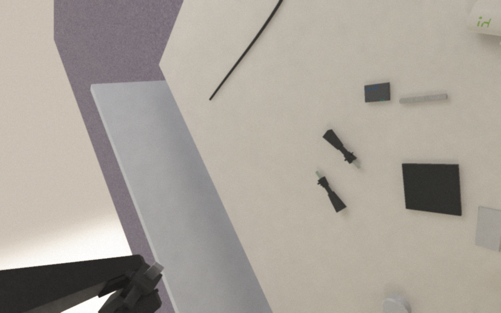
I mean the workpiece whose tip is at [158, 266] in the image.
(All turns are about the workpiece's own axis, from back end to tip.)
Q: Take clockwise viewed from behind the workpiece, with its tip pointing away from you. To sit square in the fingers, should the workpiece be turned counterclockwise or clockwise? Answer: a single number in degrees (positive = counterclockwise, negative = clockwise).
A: 32

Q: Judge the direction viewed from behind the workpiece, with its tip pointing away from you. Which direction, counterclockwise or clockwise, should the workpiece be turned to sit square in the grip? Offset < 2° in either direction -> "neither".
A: Counterclockwise

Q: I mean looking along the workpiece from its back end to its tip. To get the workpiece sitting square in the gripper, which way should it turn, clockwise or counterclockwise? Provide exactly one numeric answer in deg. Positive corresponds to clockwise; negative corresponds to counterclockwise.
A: -32
